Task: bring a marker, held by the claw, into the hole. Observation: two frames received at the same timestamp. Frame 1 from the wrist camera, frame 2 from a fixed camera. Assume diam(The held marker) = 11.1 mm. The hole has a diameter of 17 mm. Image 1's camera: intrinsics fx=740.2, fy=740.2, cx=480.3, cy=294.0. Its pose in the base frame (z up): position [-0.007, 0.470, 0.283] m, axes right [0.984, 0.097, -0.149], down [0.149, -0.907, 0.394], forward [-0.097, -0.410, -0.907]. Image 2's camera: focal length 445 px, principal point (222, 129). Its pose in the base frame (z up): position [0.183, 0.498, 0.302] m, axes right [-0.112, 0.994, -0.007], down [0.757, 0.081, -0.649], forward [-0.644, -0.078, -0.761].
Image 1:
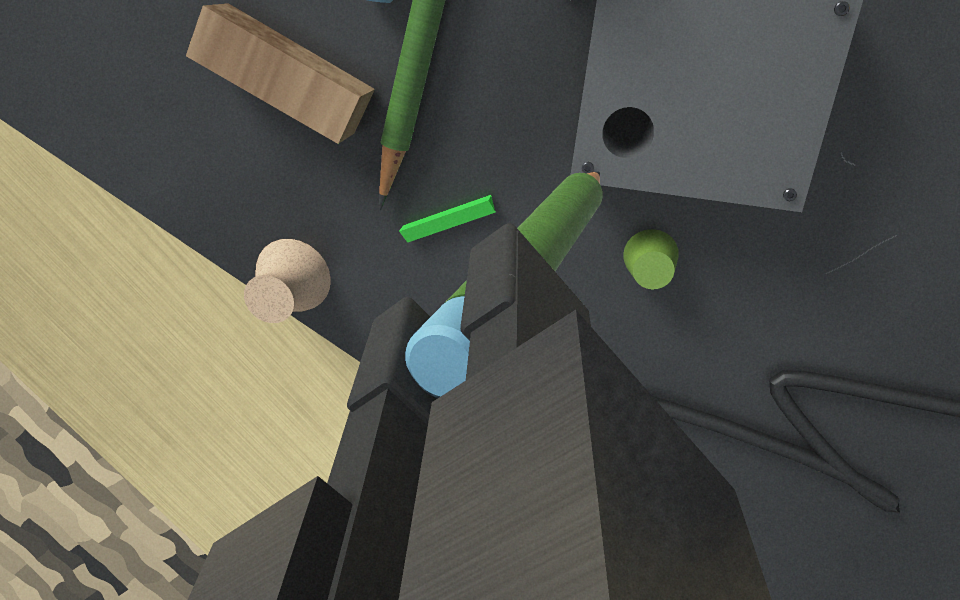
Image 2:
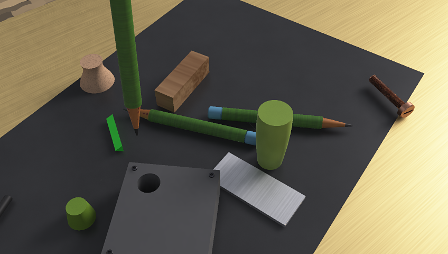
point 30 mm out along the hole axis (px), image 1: (631, 152)
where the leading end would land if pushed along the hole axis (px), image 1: (598, 141)
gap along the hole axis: 43.0 mm

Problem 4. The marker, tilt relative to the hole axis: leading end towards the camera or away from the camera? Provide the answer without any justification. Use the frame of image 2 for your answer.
towards

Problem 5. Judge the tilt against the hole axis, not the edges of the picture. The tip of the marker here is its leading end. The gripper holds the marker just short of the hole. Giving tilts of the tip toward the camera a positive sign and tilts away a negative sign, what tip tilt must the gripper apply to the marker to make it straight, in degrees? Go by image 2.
-8°
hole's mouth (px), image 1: (628, 133)
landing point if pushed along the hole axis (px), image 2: (145, 172)
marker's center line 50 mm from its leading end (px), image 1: (561, 218)
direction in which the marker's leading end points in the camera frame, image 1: [0.30, -0.35, 0.89]
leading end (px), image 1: (597, 173)

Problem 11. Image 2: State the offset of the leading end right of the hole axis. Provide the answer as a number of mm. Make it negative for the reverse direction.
-0.2

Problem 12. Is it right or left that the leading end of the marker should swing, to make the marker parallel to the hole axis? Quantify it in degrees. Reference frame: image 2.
right, 5°

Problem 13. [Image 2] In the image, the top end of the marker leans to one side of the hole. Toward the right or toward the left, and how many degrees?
Toward the right, 5°

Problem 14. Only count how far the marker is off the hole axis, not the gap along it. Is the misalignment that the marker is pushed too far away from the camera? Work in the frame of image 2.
Yes

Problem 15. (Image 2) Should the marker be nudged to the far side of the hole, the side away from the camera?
No
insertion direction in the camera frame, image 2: [0.01, 0.65, 0.76]
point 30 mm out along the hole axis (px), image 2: (142, 158)
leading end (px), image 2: (137, 135)
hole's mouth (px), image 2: (148, 182)
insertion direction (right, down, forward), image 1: [0.15, -0.39, 0.91]

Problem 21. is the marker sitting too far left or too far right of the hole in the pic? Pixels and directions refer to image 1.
too far left
